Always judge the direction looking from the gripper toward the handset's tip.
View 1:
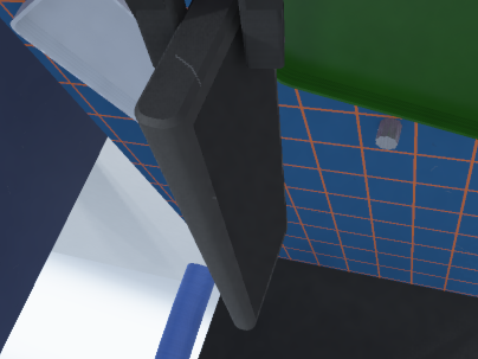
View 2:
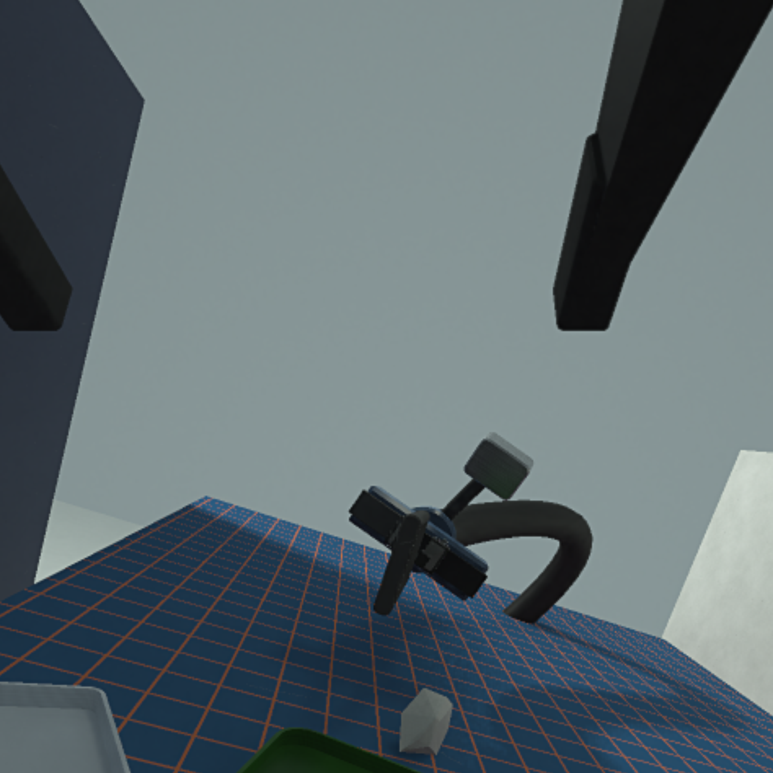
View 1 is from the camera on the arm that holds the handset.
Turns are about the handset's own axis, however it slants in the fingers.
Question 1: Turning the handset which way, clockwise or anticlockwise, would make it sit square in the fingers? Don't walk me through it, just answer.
Anticlockwise
